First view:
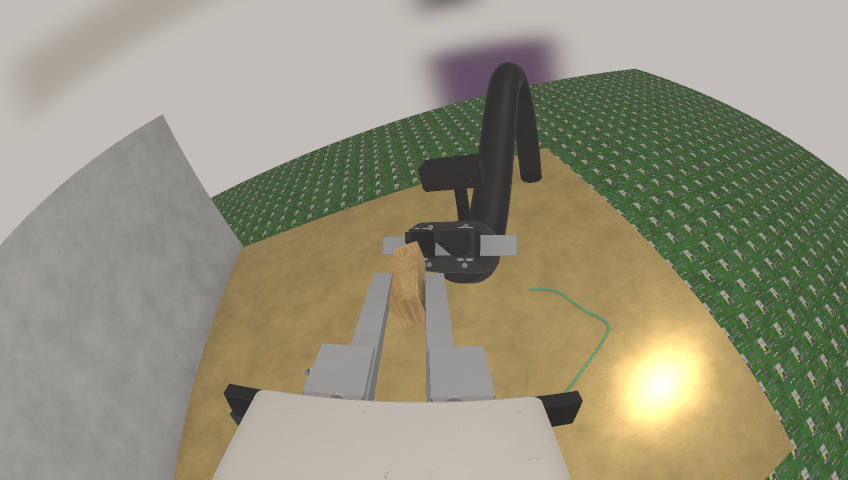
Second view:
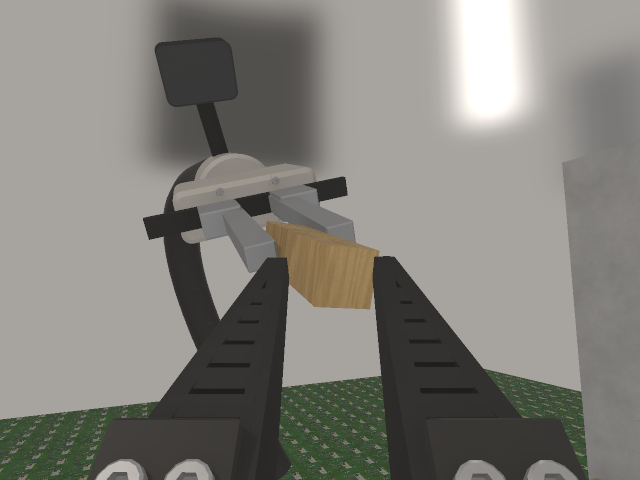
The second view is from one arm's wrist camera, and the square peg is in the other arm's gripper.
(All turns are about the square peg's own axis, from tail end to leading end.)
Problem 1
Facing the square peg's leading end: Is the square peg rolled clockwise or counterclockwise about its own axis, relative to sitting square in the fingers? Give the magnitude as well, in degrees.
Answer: clockwise, 20°
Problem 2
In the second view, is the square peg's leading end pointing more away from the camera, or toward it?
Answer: toward
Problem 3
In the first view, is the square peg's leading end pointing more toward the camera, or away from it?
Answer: away
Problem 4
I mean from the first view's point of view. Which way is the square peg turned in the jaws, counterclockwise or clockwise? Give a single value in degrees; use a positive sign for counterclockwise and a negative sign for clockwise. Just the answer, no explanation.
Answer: 20
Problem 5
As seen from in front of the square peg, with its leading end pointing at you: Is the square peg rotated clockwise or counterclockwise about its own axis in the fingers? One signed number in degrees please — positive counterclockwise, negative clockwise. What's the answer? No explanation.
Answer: -20
